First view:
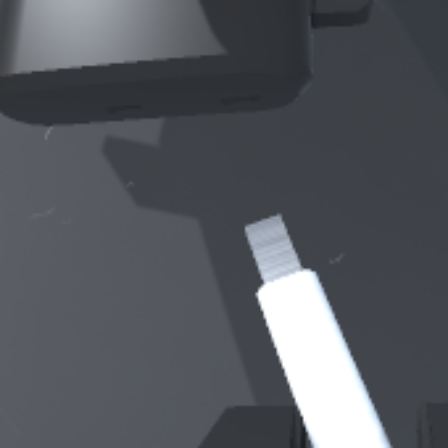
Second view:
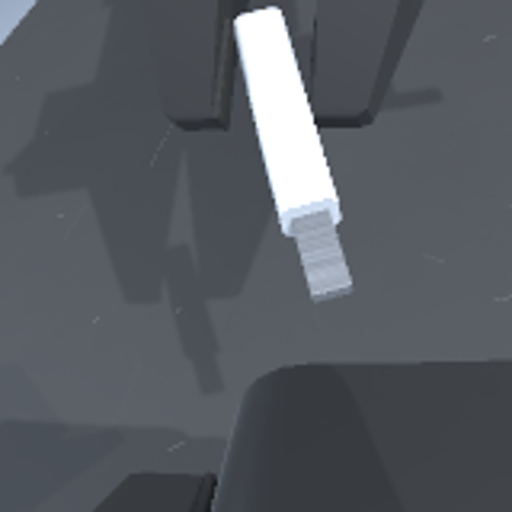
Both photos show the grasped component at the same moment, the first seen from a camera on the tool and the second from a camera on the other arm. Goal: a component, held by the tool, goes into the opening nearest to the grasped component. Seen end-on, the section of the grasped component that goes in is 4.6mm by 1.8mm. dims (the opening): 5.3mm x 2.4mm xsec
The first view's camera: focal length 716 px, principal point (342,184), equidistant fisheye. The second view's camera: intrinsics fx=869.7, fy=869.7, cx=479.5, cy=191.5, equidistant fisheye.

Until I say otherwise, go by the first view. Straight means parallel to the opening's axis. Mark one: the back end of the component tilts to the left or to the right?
right
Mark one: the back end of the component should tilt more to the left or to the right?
left
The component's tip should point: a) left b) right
b
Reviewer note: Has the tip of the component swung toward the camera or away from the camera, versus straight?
The tip has swung 28° away from the camera.
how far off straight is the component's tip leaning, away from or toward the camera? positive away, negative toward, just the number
+28°
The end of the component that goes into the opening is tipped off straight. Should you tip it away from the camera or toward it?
toward
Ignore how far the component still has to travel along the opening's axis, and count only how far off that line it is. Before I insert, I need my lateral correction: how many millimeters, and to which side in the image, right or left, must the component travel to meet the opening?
2.6 mm, left
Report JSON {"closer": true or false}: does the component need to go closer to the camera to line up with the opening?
{"closer": false}
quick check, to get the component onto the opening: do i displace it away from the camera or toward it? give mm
away from the camera, 3.9 mm
